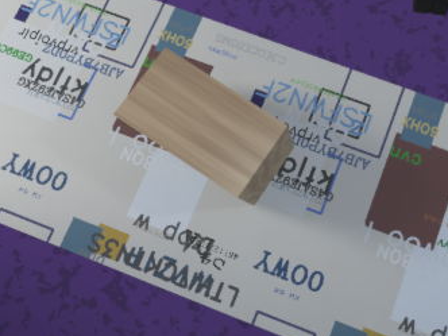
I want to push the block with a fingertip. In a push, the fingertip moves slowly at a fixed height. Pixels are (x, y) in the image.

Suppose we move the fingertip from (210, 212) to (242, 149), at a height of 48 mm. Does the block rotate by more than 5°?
Yes.
